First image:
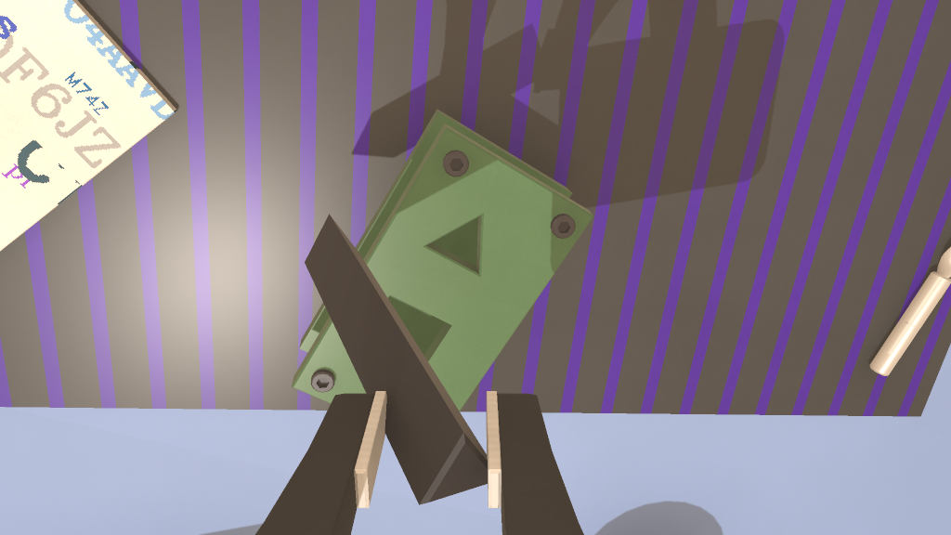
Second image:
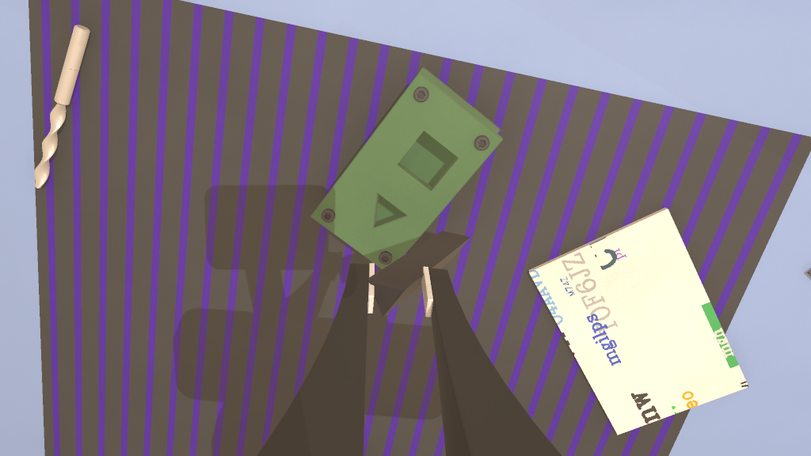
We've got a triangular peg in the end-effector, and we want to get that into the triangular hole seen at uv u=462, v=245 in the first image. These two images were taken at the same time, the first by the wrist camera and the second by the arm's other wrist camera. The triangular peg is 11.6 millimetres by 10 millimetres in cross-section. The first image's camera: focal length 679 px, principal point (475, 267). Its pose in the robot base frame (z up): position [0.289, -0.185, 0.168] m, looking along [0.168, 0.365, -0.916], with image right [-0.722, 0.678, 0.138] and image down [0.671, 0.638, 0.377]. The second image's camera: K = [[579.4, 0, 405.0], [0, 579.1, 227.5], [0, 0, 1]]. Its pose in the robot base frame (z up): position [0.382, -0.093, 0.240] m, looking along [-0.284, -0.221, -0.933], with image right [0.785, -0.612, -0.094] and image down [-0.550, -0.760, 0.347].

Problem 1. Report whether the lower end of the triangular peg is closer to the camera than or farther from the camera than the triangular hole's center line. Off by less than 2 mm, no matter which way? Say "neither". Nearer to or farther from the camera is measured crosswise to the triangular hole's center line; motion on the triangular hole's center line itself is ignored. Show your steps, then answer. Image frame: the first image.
The first image: tip at (330, 242), triangular hole at (462, 245)
The second image: tip at (455, 241), triangular hole at (385, 212)
Let g be the gap along the axis, d the offset away from the first image's camera, and s the offset to the right in the first image
s ≈ -28.1 mm
In the first image it looks -9.6 mm out along the axis: 0.37 g + 0.9 d + 0.23 s = -9.6
In the second image it looks 0.7 mm out along the axis: 0.35 g - 0.89 d + 0.3 s = 0.7
Solving: g = 8.4 mm, d = -6.9 mm
So: Closer
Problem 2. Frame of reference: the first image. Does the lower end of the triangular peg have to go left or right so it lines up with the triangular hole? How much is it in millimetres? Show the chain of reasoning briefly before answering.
Tip at (330, 242), triangular hole at (462, 245)
Gap along the axis ≈ 8.5 mm
Pushed straight in, it lands at (332, 228)
Its miss has a component of 127.3 px left
Scale that way ≈ 4.53 px/mm
Offset = 127.3 / 4.53 = 28.1 mm
So: Right, 28.1 mm
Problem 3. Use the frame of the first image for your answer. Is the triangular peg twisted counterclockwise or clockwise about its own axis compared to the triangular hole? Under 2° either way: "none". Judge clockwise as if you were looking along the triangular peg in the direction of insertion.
Counterclockwise
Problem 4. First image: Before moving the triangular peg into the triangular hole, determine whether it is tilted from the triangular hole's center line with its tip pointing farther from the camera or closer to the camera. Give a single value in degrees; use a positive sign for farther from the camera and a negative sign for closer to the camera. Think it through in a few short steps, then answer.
If it were straight, the triangular peg would be seen about 20° from end-on
It's seen about 29° from end-on
Its back end leans 29 - 20 = 9° farther from the camera, so its tip points closer to the camera
So: -9
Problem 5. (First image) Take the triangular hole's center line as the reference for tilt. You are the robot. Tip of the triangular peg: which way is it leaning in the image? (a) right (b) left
b
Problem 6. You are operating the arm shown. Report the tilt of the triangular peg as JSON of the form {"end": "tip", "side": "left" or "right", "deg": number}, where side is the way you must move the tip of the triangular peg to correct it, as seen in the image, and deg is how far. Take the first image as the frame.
{"end": "tip", "side": "right", "deg": 16}
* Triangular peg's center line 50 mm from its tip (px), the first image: (412, 384)
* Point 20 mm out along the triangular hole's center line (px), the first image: (474, 280)
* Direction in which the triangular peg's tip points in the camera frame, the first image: [-0.41, -0.45, 0.79]
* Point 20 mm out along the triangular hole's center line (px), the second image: (379, 230)
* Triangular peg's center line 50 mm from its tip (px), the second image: (409, 276)
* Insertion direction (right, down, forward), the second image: [0.09, -0.35, 0.93]
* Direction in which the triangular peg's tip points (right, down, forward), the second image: [0.36, -0.19, 0.91]
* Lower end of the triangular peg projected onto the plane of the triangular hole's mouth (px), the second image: (455, 234)
